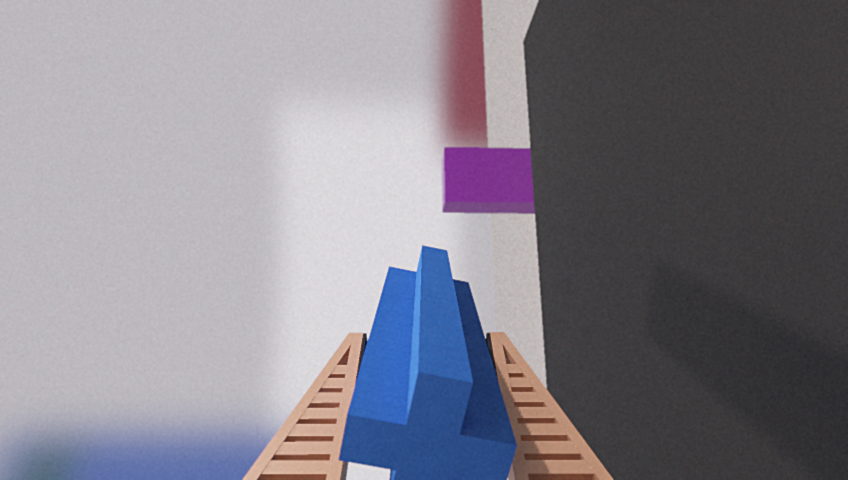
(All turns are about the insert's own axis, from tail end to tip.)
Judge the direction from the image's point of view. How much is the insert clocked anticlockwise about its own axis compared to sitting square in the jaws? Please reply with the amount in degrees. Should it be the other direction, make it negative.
-12
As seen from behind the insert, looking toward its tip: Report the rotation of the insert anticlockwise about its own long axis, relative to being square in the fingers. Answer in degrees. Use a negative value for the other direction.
-12
